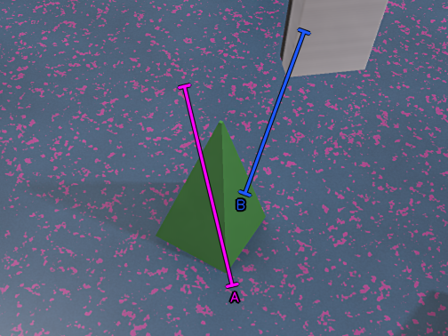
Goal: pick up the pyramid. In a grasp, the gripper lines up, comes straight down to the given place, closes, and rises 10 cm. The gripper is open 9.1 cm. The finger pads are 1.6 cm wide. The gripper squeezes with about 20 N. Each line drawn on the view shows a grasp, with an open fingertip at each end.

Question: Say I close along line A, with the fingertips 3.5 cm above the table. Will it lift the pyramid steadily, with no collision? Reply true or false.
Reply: true
